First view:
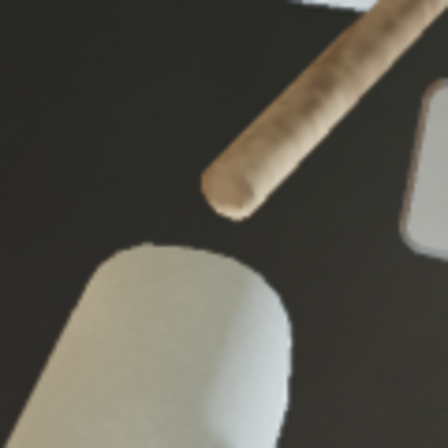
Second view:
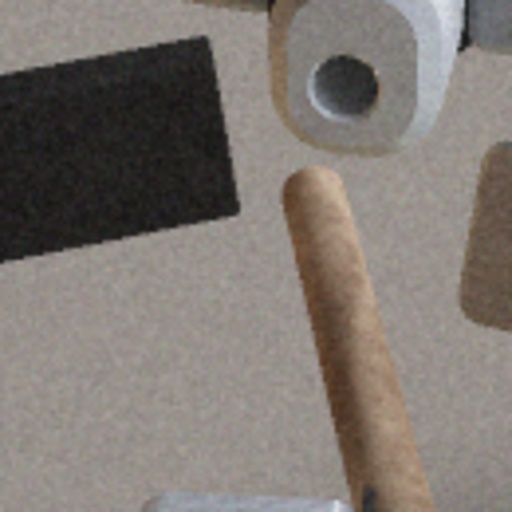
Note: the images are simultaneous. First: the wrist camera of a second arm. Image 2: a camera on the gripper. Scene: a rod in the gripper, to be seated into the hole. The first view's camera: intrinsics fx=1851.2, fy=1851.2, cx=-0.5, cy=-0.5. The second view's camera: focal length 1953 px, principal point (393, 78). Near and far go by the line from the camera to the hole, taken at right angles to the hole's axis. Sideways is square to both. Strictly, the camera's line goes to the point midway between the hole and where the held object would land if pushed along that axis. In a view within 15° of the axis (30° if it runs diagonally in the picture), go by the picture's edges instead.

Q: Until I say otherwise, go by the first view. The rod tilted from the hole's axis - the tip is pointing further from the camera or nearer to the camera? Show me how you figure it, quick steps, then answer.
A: Tip at (223, 195)
30 mm back along its center line: (385, 30)
If it were straight, that would be at (286, 45)
The difference has a component of 58.6 px nearer to the camera
At about 9.71 px/mm, that's 58.6 / 9.71 = 6.0 mm
Its tail end leans asin(6.0 / 30) = 12° that way, so its tip points further from the camera
So: Further
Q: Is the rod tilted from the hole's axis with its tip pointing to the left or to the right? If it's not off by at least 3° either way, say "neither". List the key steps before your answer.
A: Tip at (223, 195)
30 mm back along its center line: (385, 30)
If it were straight, that would be at (286, 45)
The difference has a component of 84.9 px to the right
At about 10.87 px/mm, that's 84.9 / 10.87 = 7.8 mm
Its tail end leans asin(7.8 / 30) = 15° that way, so its tip points to the left
So: Left
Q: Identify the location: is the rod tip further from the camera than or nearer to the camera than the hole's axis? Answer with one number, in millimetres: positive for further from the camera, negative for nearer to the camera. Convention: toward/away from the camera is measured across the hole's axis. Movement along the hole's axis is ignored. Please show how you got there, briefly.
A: The first view: tip at (223, 195), hole at (182, 319)
The second view: tip at (311, 188), hole at (344, 88)
Let g be the gap along the axis, d the offset away from the first view's camera, and s the offset to the right in the first view
s ≈ -0.7 mm
In the first view it looks 10.4 mm out along the axis: 0.57 g - 0.82 d = 10.4
In the second view it looks 0.5 mm across the axis (right is positive): -0.6 d + 0.8 s = 0.5
Solving: g = 15.7 mm, d = -1.8 mm
So: -1.8
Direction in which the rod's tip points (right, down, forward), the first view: [-0.58, 0.43, -0.69]
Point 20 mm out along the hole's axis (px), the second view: (303, 191)
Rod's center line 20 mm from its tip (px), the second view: (350, 342)
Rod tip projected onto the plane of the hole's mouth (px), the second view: (343, 107)
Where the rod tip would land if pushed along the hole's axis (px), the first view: (181, 298)
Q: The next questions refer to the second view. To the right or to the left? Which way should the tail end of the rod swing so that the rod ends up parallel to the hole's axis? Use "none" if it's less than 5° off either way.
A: Left
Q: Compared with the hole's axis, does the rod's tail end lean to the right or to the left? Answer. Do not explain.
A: Right
